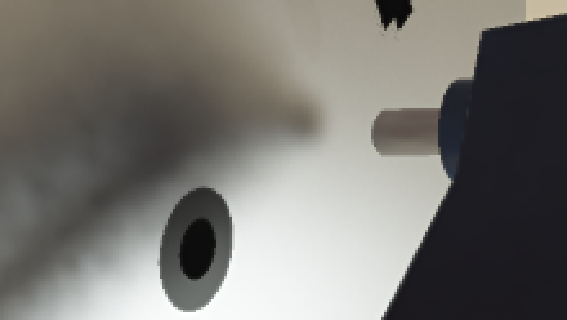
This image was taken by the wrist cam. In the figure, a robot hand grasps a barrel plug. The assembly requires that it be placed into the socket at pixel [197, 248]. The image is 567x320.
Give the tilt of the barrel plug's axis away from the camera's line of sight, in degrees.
61°

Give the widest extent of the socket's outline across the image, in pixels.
62 px

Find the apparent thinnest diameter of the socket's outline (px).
35 px

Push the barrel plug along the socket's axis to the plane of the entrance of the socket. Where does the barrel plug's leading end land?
(342, 133)

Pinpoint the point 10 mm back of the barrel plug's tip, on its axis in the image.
(452, 131)

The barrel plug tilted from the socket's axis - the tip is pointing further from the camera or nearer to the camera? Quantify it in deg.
0°

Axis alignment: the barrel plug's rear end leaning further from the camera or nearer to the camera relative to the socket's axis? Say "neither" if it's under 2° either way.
neither

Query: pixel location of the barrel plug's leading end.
(378, 132)

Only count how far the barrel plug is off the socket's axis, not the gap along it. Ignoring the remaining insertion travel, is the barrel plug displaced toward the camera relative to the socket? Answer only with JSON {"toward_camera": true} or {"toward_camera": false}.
{"toward_camera": false}

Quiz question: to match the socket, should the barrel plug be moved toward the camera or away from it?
Toward it

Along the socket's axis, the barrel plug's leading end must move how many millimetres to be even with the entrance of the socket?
5.1 mm

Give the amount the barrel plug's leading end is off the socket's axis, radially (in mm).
29.4 mm
